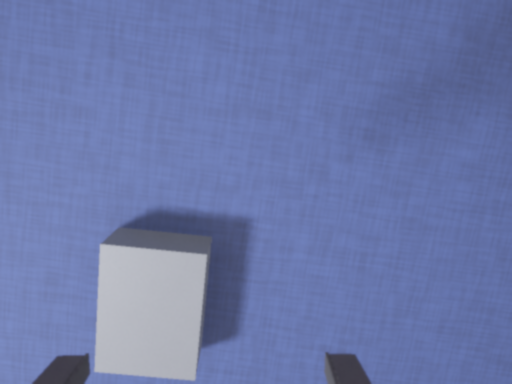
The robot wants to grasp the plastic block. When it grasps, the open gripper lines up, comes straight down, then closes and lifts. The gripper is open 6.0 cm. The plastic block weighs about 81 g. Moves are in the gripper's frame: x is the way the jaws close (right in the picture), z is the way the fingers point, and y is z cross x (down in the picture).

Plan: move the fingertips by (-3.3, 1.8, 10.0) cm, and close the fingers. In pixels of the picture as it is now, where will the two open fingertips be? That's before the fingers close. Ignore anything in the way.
(98, 278) and (221, 277)

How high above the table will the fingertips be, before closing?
1.8 cm

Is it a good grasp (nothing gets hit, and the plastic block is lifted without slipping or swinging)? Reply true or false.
true
